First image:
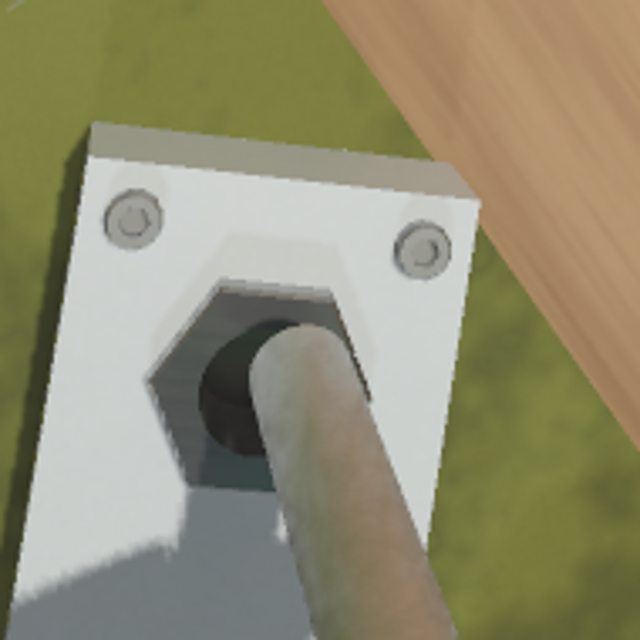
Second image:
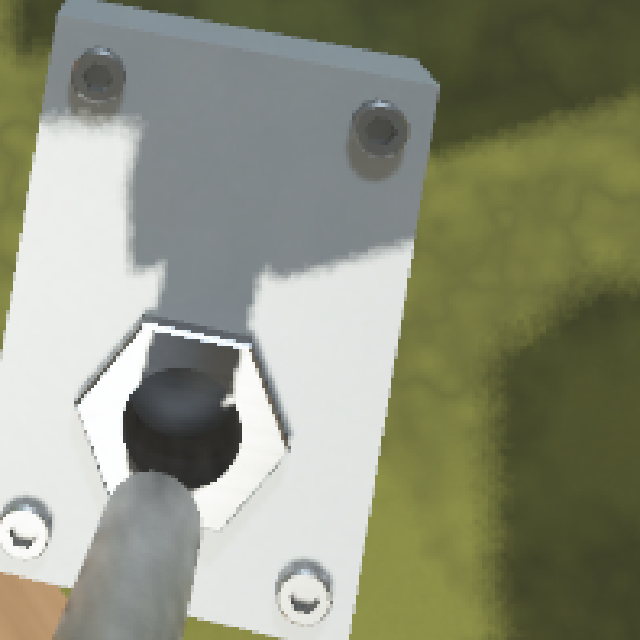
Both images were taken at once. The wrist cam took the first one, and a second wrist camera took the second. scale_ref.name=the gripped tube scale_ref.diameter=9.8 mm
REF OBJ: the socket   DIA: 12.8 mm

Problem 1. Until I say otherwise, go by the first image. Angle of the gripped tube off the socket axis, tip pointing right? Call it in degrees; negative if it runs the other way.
-2

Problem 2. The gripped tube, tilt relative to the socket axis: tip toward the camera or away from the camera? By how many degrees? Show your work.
If it were straight, the gripped tube would be seen about 24° from end-on
It's seen about 34° from end-on
Its tail end leans 34 - 24 = 10° away from the camera, so its tip points toward the camera
So: toward, 10°

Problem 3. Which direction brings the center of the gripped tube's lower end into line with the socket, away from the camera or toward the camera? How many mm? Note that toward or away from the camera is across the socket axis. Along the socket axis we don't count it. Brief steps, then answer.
The first image: tip at [300, 373], socket at [262, 393]
The second image: tip at [152, 524], socket at [181, 428]
Let g be the gap along the axis, d the offset away from the first image's camera, and s the offset to the right in the first image
s ≈ 4.0 mm
In the first image it looks -0.8 mm out along the axis: 0.4 g + 0.91 d - 0.03 s = -0.8
In the second image it looks 8.8 mm out along the axis: 0.41 g - 0.88 d + 0.22 s = 8.8
Solving: g = 9.1 mm, d = -4.8 mm
So: away, 4.8 mm
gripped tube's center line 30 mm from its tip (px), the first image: [373, 600]
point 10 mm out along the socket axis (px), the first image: [271, 438]
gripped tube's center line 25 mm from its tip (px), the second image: [123, 626]
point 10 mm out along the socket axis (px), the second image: [181, 474]
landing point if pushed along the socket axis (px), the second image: [154, 479]
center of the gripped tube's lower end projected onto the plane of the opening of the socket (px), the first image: [289, 336]

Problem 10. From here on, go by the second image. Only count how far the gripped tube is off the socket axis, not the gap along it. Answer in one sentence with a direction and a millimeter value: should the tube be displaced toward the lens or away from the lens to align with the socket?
It should be displaced 5.6 mm toward the lens.

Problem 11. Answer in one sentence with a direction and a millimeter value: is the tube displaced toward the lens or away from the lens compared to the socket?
It is displaced 5.6 mm away from the lens.
